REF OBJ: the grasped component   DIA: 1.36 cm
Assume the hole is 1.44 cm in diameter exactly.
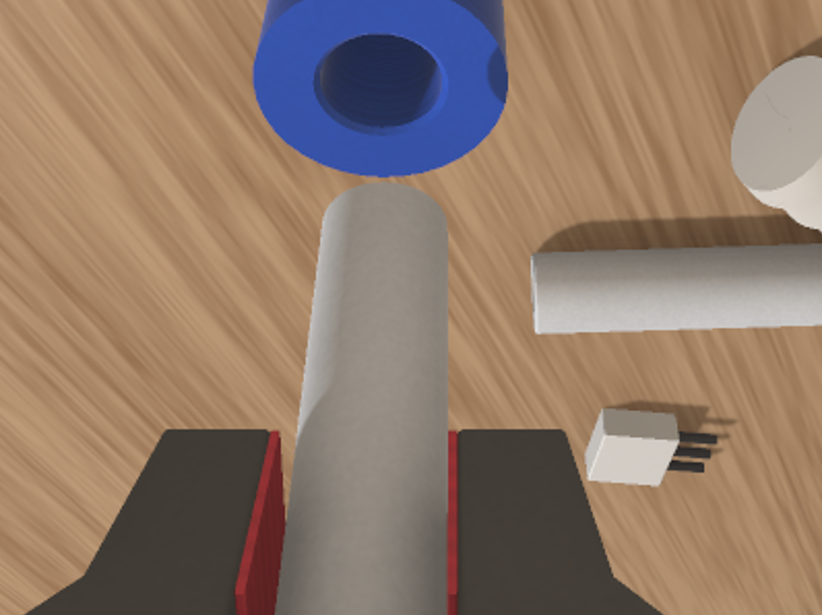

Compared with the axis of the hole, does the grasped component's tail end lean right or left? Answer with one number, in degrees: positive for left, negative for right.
0
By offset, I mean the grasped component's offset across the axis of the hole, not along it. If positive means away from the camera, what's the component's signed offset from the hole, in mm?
+6.7 mm
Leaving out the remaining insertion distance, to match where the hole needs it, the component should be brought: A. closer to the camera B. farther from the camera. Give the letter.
A
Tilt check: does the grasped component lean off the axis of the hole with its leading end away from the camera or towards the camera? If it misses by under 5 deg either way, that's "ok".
ok
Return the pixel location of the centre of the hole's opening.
[380, 86]
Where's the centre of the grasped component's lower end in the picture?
[385, 227]
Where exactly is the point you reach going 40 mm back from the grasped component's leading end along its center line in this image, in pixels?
[363, 591]
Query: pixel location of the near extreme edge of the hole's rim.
[384, 37]
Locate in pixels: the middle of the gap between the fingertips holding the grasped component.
[367, 536]
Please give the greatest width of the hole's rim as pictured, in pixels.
123 px
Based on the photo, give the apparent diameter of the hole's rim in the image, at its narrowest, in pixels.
93 px
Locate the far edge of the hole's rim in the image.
[378, 131]
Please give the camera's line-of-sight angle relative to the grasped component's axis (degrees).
46 deg
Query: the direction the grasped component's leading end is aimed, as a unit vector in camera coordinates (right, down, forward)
[-0.01, -0.58, 0.82]
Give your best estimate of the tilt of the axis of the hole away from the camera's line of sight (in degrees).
40 deg
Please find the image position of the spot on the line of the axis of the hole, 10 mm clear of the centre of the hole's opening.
[376, 144]
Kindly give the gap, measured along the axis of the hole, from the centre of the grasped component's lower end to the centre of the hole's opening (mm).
15.9 mm
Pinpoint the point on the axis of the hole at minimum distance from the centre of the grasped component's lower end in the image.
[373, 183]
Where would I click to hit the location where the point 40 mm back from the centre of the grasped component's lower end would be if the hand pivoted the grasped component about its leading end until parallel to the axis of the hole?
[362, 597]
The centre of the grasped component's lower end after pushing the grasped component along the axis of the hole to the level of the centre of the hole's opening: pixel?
[391, 129]
